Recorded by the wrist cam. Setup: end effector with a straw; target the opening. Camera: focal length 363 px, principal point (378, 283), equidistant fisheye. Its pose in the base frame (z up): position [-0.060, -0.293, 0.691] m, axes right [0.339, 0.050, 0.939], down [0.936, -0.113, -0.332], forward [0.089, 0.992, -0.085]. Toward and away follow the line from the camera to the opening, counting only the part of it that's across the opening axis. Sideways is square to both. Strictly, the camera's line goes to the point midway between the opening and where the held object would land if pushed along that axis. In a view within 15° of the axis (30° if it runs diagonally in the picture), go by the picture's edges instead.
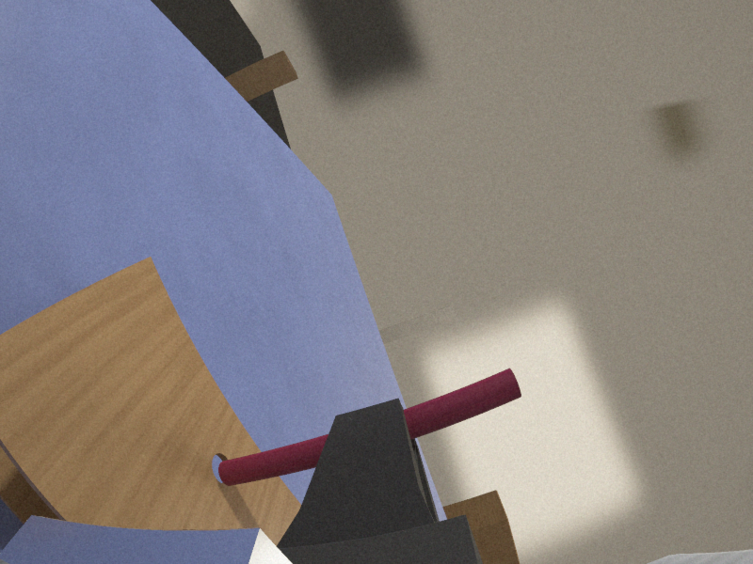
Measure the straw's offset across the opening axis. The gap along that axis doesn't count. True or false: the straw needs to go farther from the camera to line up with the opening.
True
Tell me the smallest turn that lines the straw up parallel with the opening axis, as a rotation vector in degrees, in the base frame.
[-1, 3, 0]
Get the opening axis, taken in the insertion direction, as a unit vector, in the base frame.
[0.00, 0.00, -1.00]
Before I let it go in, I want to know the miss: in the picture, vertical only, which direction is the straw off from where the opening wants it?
Down
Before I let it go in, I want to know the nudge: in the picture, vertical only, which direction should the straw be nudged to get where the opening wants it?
Up
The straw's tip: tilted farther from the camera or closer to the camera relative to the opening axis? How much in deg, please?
2.0° farther
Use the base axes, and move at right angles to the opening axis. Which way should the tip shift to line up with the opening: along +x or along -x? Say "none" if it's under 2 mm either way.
none
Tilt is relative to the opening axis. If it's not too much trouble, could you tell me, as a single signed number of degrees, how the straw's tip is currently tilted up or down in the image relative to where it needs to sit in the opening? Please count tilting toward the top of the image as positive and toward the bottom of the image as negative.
-2.1°
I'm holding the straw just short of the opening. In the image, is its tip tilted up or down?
Down
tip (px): (226, 473)
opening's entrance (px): (222, 468)
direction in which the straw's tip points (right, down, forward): [-0.92, 0.38, 0.10]
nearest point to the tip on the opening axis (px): (227, 467)
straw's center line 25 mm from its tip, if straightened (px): (297, 460)
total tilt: 2.9°
